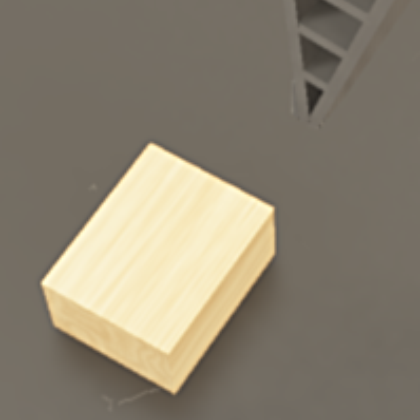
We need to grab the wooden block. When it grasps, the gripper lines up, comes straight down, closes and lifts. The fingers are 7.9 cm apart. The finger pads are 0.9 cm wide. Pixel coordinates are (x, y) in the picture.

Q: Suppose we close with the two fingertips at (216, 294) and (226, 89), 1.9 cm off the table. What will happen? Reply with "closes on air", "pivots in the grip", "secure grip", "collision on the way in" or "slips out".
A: collision on the way in
